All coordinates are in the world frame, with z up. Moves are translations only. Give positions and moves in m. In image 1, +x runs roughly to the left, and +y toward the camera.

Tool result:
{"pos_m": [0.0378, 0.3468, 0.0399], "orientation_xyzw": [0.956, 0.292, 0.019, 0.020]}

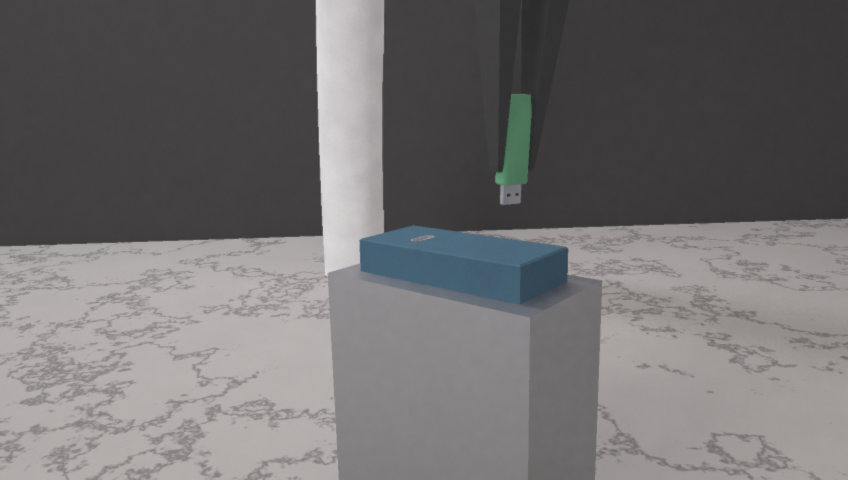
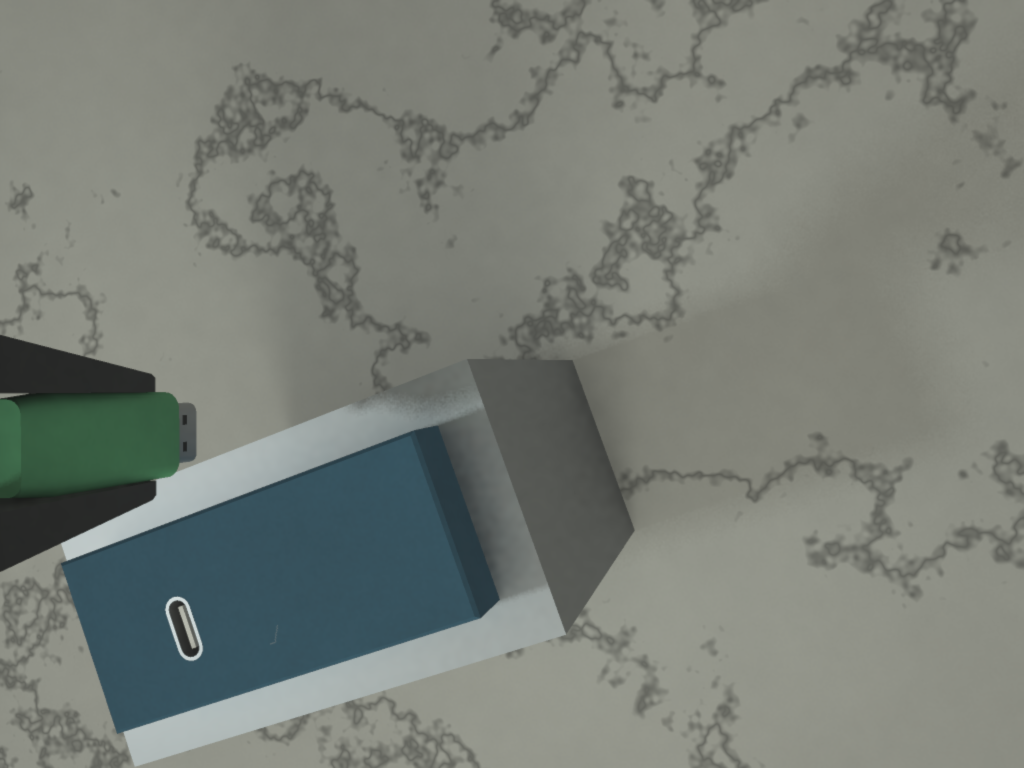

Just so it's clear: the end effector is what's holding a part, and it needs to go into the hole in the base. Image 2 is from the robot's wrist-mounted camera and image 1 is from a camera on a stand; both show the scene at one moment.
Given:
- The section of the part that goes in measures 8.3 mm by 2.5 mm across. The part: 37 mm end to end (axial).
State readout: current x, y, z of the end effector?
[0.0378, 0.3468, 0.0399]
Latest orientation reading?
[0.956, 0.292, 0.019, 0.020]
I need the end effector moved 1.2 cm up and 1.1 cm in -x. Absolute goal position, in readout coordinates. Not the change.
[0.0268, 0.3468, 0.0519]
